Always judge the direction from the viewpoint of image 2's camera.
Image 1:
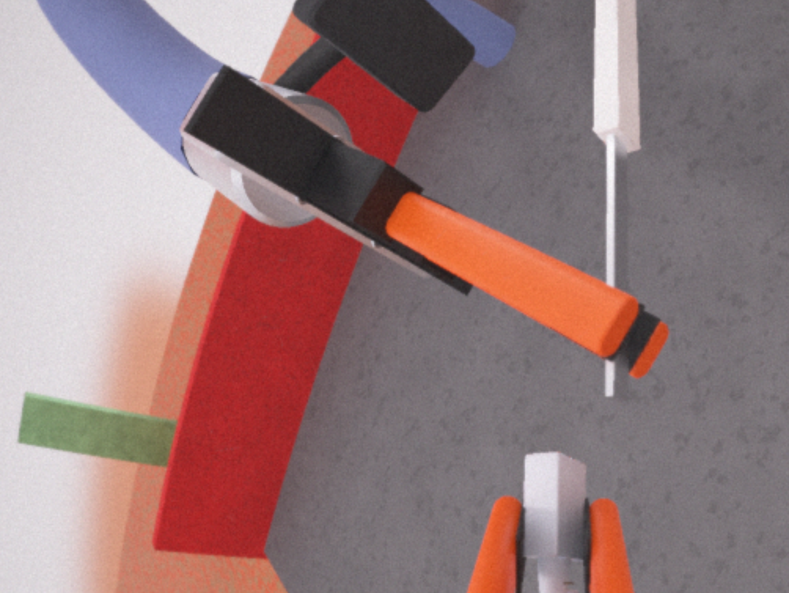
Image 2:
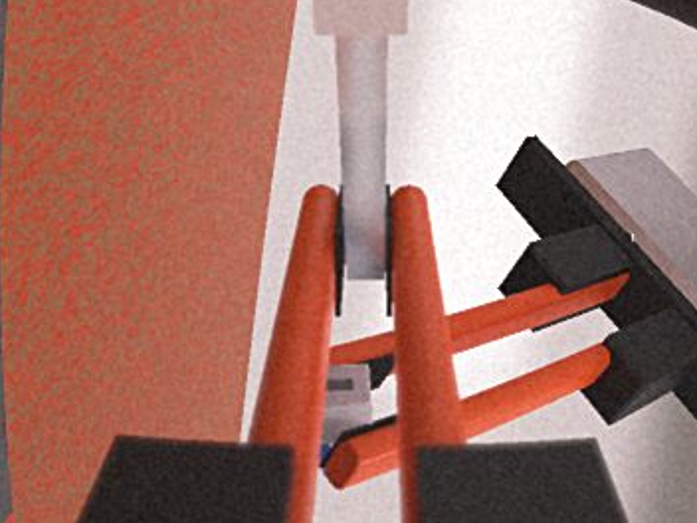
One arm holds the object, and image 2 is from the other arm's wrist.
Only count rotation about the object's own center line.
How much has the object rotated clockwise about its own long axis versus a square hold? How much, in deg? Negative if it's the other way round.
+28

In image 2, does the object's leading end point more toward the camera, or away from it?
Toward
